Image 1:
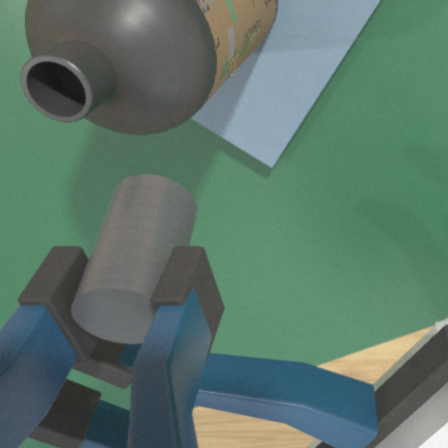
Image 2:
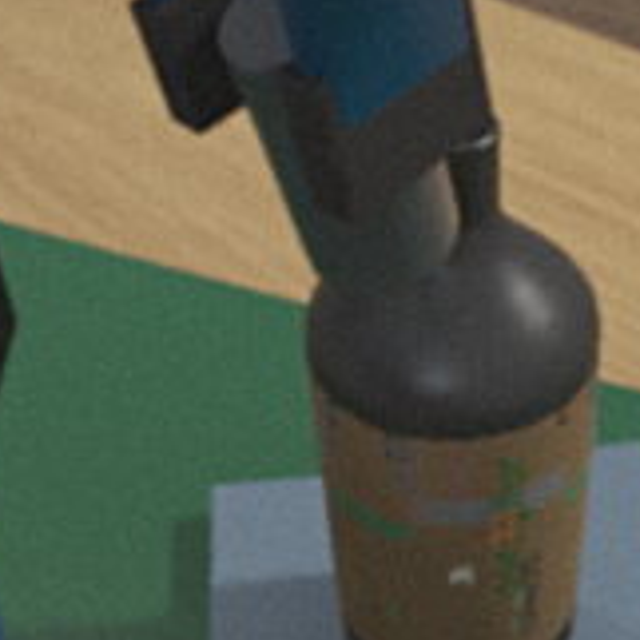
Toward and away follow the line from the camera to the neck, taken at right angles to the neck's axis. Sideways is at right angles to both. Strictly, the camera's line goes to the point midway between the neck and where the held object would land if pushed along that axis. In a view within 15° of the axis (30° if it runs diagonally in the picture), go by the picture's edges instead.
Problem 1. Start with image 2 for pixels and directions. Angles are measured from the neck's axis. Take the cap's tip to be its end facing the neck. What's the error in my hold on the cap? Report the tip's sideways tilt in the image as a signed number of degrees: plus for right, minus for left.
9°
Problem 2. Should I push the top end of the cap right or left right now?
Right
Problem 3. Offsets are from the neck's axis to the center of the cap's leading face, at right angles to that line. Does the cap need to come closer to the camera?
No.
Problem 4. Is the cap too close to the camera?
Yes.
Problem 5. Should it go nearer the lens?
No
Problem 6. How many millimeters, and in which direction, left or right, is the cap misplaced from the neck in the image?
8.3 mm, left
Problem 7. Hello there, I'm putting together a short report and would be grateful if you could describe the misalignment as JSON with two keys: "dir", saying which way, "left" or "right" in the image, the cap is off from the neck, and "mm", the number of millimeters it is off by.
{"dir": "left", "mm": 8.3}
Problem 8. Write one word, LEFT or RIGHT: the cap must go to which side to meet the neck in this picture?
RIGHT
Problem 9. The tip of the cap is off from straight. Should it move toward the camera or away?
toward
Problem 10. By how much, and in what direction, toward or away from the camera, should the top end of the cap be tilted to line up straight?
14° away from the camera
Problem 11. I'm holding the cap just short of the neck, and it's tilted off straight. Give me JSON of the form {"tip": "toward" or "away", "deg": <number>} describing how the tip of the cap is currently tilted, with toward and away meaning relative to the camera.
{"tip": "away", "deg": 14}
